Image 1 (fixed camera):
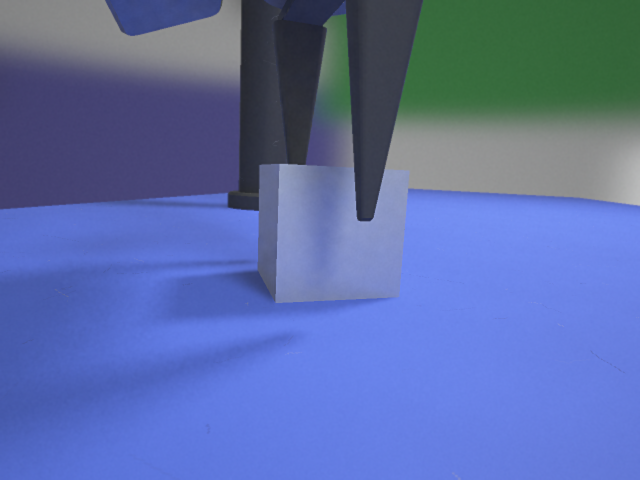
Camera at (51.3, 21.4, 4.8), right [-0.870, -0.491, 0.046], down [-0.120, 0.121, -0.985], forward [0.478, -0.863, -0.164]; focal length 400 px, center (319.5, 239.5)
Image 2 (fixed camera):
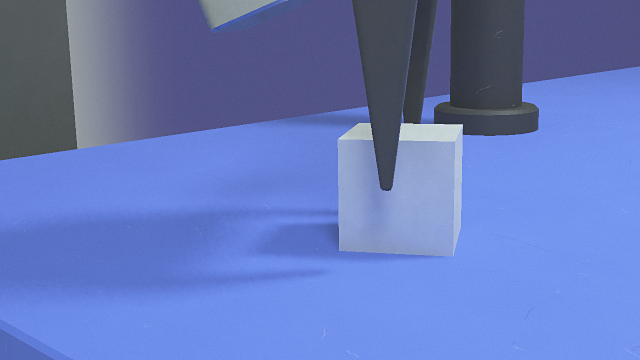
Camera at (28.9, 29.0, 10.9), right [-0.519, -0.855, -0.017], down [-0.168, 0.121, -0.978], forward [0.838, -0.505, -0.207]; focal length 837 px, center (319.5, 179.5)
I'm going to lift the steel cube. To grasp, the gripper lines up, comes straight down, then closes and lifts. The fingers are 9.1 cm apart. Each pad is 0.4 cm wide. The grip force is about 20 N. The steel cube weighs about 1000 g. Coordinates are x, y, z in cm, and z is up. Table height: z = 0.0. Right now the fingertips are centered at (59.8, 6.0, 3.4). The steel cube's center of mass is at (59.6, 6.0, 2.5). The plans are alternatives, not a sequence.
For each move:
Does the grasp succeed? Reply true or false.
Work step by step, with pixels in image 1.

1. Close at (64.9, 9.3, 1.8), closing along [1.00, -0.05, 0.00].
Open fingertips: (120, 225) and (262, 251)
Their height above the table: 1.8 cm
Way in: a finger hits the steel cube at (277, 163).
Answer: false

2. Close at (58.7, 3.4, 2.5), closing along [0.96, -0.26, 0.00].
Open fingertips: (302, 213) and (454, 236)
Their height above the table: 2.5 cm
Way in: clear.
The fingers overlap it by 2.6 cm from their tips.
They meet a corner or a slope.
That's too steep for friction to hold.
Answer: false

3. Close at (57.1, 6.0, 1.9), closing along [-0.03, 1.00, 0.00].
Open fingertips: (329, 269) and (407, 236)
Their height above the table: 1.9 cm
Way in: clear.
The fingers overlap it by 3.2 cm from their tips.
They meet a corner or a slope.
That's too steep for friction to hold.
Answer: false

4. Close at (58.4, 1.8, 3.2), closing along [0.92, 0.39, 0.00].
Open fingertips: (297, 204) and (476, 214)
Their height above the table: 3.2 cm
Way in: clear.
The fingers overlap it by 1.9 cm from their tips.
They only catch its edge, so the first finger pushes it aside.
Answer: false

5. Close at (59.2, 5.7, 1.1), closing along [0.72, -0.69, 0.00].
Open fingertips: (307, 241) and (377, 287)
Their height above the table: 1.1 cm
Way in: clear.
The fingers overlap it by 4.0 cm from their tips.
Width at the pads: 5.0 cm
Once gripped, the pads press on it head-on.
Weight: about 1000 g
Center of mass: (324, 226), 0.6 cm horizontally from the middle of where it's gripped
The pads can hold that.
Answer: true

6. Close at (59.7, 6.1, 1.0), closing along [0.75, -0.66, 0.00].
Open fingertips: (292, 241) and (363, 288)
Their height above the table: 1.0 cm
Way in: clear.
The fingers overlap it by 4.0 cm from their tips.
Width at the pads: 5.1 cm
Once gripped, the pads press on it head-on.
Weight: about 1000 g
Center of mass: (324, 226), 0.2 cm horizontally from the middle of where it's gripped
The pads can hold that.
Answer: true
